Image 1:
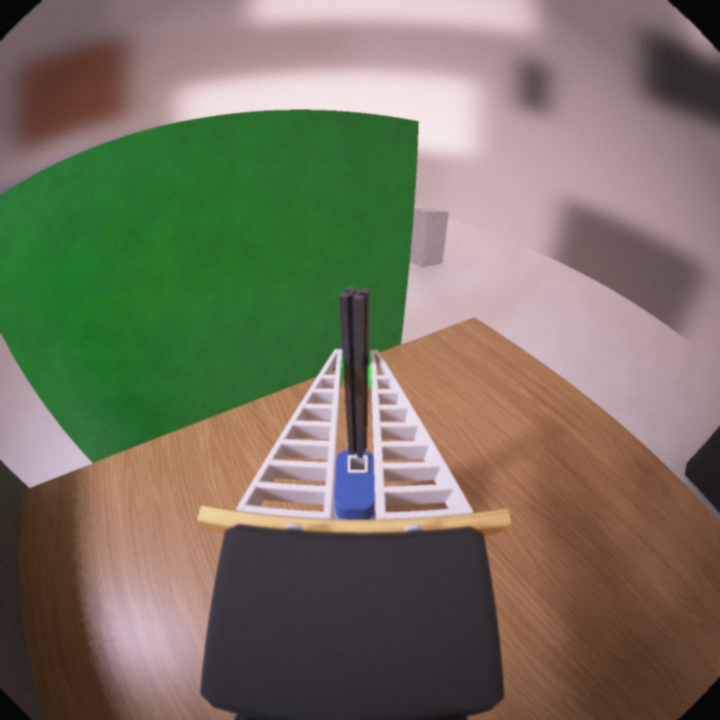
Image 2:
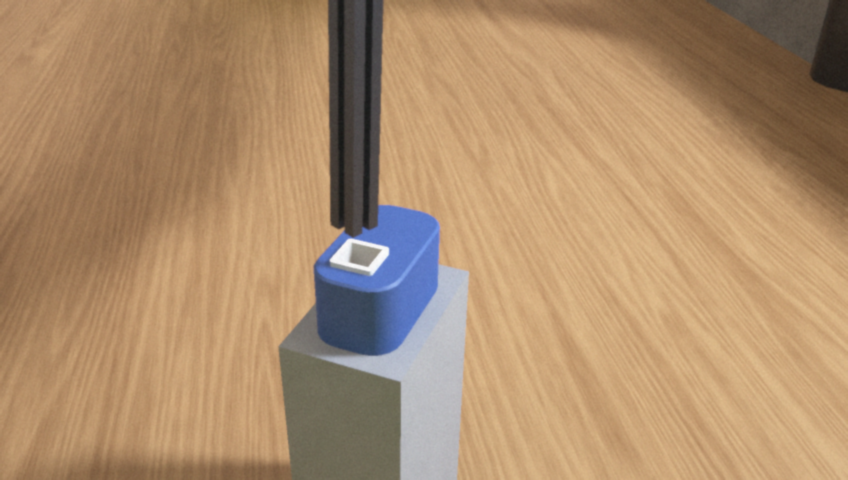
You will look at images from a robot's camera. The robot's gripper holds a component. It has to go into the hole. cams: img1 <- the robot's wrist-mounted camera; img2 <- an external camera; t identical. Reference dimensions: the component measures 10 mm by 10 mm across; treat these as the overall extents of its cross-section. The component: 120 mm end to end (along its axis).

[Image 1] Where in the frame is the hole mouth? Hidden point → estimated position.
(357, 463)

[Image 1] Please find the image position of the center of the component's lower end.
(358, 450)

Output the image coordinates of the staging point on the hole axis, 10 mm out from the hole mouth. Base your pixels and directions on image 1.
(357, 456)

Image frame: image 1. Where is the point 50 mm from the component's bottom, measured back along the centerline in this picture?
(357, 403)

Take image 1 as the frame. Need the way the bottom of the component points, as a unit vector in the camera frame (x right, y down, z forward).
[0.02, 0.75, 0.66]

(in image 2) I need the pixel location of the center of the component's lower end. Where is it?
(354, 225)

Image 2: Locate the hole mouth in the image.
(359, 254)

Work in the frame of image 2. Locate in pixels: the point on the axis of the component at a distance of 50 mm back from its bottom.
(355, 63)

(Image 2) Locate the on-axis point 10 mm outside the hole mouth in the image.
(358, 226)

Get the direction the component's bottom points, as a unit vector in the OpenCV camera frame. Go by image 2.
[-0.05, 0.86, 0.51]

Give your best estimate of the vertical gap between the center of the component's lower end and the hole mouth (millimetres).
12 mm

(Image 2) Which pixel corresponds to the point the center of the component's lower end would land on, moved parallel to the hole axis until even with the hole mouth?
(355, 259)

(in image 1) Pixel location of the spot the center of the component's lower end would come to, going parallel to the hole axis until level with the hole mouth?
(357, 460)

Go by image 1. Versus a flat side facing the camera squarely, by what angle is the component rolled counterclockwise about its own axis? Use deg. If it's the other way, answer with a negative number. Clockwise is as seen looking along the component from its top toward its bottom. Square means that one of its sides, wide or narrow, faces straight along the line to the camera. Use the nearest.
-23

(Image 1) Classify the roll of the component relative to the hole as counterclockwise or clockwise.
Clockwise

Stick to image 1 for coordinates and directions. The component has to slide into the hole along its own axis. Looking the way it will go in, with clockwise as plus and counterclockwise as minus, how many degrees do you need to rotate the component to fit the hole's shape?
-22°

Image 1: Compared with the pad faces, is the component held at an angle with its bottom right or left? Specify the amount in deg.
Right, 1°

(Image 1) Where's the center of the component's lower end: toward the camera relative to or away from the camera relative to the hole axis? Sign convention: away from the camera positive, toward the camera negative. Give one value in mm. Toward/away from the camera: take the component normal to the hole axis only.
3

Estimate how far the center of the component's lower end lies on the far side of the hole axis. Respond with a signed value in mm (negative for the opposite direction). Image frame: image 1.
3

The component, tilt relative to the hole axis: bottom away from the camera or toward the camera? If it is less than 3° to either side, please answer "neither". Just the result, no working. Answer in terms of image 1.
neither

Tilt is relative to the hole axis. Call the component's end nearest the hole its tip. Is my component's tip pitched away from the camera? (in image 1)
Yes.

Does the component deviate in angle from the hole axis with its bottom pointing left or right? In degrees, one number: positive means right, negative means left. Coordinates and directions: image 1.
1

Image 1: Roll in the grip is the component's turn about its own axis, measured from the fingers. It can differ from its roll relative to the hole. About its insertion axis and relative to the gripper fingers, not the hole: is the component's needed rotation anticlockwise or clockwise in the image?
anticlockwise

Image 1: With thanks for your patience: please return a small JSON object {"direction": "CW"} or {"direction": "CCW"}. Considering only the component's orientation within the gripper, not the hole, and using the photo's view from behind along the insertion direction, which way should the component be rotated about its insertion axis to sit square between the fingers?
{"direction": "CCW"}
